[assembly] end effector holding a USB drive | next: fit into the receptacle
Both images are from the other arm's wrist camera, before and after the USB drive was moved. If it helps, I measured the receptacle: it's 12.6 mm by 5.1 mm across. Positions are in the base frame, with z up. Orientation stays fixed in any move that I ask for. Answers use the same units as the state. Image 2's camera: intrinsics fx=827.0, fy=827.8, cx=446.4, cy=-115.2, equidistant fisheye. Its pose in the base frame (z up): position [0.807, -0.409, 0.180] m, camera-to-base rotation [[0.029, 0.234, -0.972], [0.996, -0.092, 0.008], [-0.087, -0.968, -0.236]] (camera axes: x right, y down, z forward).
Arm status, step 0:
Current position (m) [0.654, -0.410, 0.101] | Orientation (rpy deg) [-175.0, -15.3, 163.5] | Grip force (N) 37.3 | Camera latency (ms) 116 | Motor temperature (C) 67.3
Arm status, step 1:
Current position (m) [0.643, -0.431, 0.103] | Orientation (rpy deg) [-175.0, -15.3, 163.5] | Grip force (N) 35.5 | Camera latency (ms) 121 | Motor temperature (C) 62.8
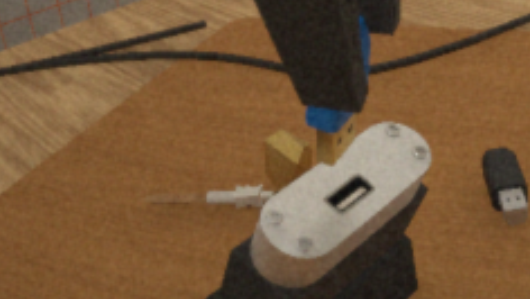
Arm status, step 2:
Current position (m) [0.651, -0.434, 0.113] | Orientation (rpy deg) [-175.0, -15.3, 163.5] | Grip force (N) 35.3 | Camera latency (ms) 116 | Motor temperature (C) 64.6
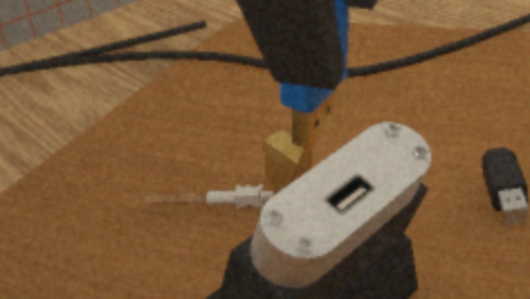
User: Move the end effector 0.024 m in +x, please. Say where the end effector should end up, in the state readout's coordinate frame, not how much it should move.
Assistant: [0.675, -0.434, 0.113]

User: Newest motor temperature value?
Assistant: 64.6 C
